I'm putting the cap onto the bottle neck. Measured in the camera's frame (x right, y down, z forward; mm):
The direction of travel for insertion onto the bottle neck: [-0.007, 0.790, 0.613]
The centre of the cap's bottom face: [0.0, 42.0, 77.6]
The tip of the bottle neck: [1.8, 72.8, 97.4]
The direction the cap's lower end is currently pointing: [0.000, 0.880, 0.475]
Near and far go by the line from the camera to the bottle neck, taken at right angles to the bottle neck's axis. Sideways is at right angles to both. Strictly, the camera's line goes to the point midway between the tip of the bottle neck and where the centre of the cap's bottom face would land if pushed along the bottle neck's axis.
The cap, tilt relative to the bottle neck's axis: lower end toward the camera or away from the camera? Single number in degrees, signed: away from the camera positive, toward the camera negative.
-9
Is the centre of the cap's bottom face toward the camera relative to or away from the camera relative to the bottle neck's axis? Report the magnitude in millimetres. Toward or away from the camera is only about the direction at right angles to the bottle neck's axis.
3.2 mm away
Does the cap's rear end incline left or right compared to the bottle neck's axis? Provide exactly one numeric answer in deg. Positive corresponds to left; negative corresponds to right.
1
